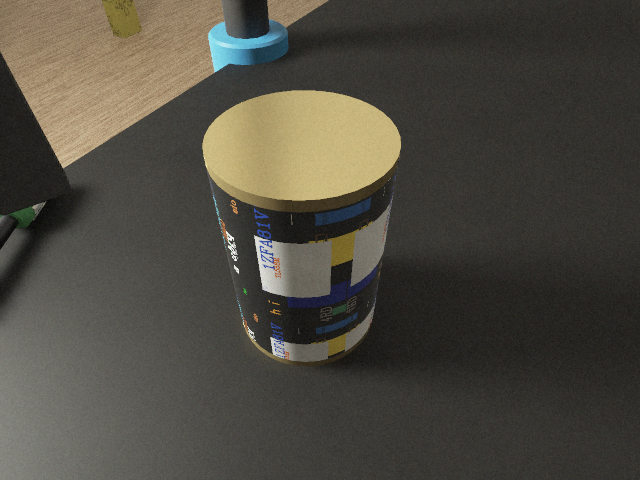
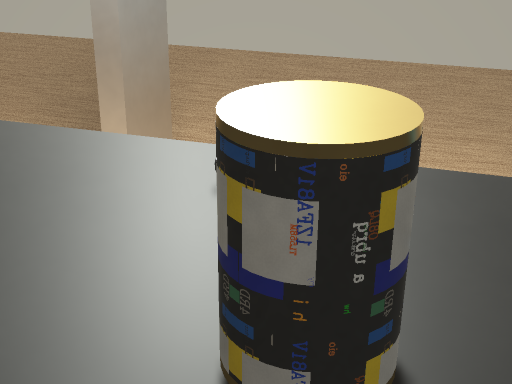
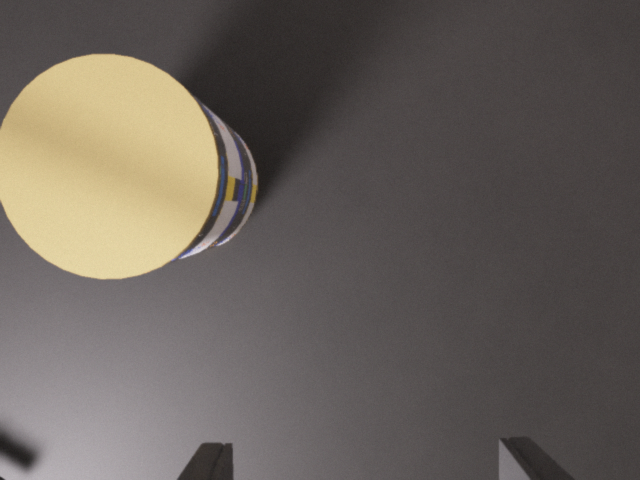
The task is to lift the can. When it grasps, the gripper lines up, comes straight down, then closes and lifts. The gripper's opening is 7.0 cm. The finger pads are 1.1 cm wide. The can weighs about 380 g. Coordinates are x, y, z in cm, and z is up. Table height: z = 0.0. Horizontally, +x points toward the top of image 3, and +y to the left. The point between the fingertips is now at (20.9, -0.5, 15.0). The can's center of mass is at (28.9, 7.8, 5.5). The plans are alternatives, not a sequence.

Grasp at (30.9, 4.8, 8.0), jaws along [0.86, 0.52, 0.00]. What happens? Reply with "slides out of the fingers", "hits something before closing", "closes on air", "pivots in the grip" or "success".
slides out of the fingers

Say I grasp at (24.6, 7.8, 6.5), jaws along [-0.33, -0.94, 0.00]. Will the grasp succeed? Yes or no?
No
